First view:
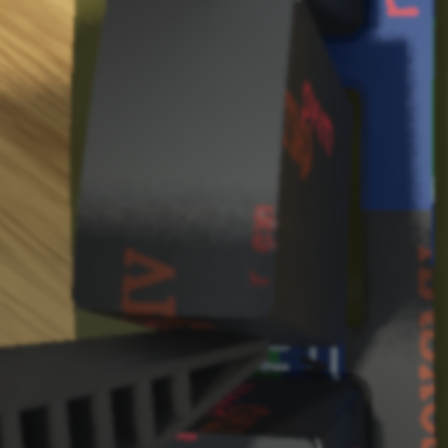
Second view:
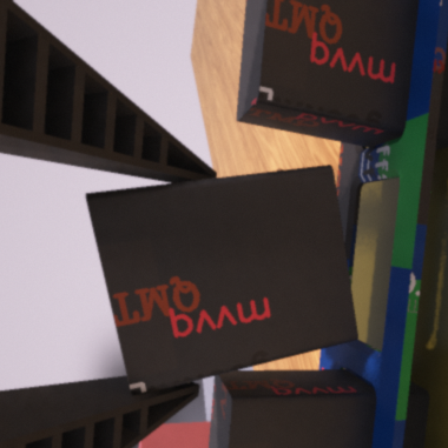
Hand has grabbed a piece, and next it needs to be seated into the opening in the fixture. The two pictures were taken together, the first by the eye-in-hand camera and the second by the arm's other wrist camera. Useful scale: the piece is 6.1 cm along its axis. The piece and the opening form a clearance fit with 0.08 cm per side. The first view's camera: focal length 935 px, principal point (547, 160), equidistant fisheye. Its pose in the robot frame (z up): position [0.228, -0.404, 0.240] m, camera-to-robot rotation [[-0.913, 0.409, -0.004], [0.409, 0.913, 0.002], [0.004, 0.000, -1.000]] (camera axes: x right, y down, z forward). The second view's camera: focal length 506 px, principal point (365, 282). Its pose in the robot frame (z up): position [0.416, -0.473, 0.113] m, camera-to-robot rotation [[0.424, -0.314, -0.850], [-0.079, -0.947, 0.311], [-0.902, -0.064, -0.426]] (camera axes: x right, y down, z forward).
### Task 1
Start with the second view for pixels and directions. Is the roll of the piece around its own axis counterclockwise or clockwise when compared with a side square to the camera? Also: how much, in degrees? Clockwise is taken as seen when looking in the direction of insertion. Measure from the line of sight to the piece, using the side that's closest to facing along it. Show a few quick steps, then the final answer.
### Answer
Across its leading end, its midline runs from (316, 169) to (342, 331)
Square to the camera, that would run from (314, 170) to (344, 332)
So it's rolled about 6° clockwise
So: Clockwise, 6°
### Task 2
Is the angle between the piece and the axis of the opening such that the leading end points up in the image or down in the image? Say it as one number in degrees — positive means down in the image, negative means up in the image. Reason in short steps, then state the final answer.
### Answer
Leading end at (329, 252)
50 mm back along its center line: (157, 283)
If it were straight, that would be at (154, 235)
The difference has a component of 48.1 px down in the image
At about 3.7 px/mm, that's 48.1 / 3.7 = 13.0 mm
Its rear end leans asin(13.0 / 50) = 15° that way, so its leading end points up in the image
So: -15
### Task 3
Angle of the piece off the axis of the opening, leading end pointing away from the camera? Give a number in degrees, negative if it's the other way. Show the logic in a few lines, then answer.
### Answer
If it were straight, the piece would be seen about 69° from end-on
It's seen about 73° from end-on
Its rear end leans 73 - 69 = 4° farther from the camera, so its leading end points closer to the camera
So: -4
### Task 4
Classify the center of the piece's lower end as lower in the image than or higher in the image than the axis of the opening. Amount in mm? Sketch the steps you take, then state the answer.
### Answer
Leading end at (329, 252), opening at (364, 261)
Gap along the axis ≈ 11.8 mm
Pushed straight in, it lands at (364, 255)
Its miss has a component of 5.8 px up in the image
Scale that way ≈ 3.15 px/mm
Offset = 5.8 / 3.15 = 1.8 mm
So: Higher, 1.8 mm
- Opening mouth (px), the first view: (288, 208)
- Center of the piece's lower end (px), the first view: (276, 220)
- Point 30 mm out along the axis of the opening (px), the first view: (244, 216)
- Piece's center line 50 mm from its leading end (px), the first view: (202, 154)
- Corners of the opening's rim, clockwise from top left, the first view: (219, 87), (360, 86), (361, 331), (222, 326)
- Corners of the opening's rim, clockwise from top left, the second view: (353, 182), (397, 174), (378, 354), (338, 333)
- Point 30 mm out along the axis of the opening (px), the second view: (271, 253)
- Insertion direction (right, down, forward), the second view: [0.90, 0.06, 0.43]
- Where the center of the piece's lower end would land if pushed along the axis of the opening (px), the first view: (291, 217)
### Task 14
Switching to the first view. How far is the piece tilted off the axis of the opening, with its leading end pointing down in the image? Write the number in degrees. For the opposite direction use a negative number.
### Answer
14
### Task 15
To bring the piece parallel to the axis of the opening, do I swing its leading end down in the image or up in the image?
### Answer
Up
